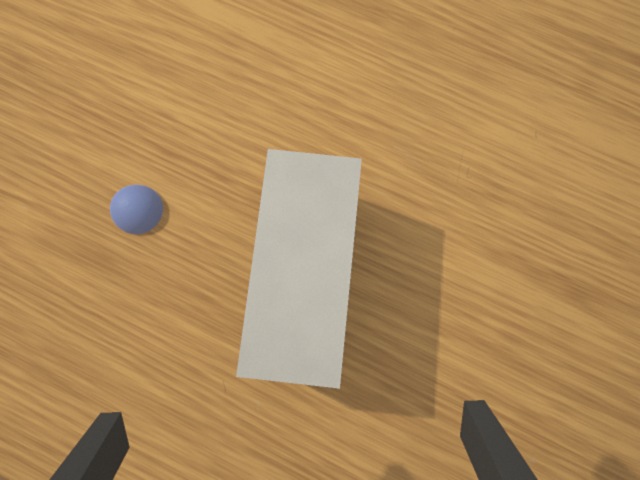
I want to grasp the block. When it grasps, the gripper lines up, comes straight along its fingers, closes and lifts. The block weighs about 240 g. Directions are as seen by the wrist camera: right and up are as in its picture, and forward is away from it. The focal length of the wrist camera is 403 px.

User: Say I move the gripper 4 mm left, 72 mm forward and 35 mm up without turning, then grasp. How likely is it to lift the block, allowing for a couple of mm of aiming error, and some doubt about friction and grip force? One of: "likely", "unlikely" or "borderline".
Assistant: likely

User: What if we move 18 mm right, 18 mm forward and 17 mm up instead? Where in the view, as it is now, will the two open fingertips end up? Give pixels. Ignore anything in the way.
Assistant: (202, 354) and (495, 345)

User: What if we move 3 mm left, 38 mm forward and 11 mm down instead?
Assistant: (164, 413) and (420, 405)

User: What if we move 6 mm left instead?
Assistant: (104, 430) and (440, 418)

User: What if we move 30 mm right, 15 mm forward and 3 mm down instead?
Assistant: (236, 416) and (534, 407)

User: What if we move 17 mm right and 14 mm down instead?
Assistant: (181, 478) and (517, 466)

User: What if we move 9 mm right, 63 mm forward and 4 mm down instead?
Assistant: (212, 374) and (433, 366)
